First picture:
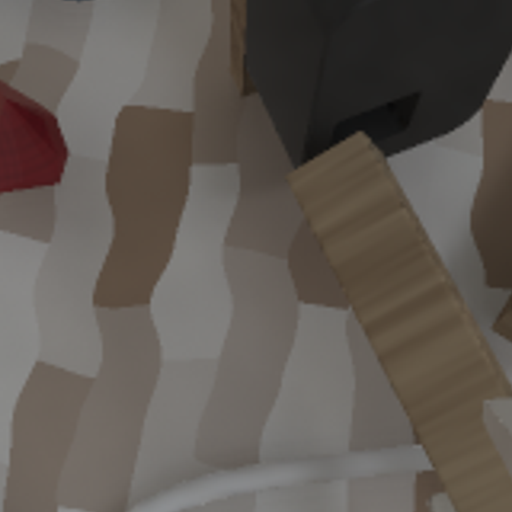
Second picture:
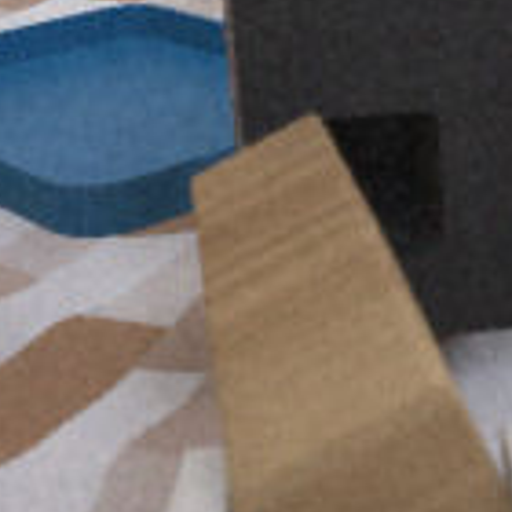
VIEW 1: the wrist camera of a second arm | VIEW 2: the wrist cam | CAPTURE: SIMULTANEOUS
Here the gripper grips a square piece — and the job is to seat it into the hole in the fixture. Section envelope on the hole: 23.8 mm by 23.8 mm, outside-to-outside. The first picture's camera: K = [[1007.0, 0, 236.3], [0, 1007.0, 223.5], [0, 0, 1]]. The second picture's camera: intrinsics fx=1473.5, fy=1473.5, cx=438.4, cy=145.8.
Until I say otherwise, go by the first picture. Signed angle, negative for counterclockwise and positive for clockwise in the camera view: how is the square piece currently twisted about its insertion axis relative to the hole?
-23.4°
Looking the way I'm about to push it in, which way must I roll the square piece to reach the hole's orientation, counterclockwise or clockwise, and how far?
Clockwise, 23.4°.
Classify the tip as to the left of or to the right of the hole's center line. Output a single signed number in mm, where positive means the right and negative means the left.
-12.7
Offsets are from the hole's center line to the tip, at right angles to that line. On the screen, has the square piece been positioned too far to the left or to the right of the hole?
It has been positioned too far to the left.
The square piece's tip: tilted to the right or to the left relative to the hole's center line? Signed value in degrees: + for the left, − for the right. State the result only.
1.9
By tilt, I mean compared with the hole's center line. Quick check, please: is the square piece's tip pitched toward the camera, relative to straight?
No
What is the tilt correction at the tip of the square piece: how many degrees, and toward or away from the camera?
2.7° toward the camera
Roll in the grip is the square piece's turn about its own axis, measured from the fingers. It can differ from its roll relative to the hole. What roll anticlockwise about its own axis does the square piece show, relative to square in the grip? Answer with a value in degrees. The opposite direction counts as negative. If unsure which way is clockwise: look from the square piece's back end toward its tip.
23.8
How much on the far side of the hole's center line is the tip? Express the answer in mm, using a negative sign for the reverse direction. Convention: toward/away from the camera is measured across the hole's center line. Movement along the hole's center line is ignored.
-4.8
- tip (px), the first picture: (335, 165)
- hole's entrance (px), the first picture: (372, 127)
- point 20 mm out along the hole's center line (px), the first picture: (407, 194)
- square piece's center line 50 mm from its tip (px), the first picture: (429, 342)
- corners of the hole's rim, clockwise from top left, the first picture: (335, 123), (423, 89), (406, 130), (325, 161)
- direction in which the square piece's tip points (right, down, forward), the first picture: [-0.41, -0.84, 0.35]
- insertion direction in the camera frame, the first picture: [-0.39, -0.87, 0.31]
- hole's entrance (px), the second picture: (368, 187)
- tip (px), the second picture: (285, 205)
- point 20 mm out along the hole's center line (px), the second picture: (386, 235)
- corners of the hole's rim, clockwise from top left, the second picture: (287, 123), (439, 109), (444, 248), (298, 264)
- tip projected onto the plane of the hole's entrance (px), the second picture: (282, 191)
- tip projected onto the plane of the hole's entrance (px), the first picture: (324, 144)
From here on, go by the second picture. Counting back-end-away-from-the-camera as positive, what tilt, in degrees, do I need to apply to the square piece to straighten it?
2.9 degrees
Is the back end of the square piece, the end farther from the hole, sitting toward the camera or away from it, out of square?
Toward the camera
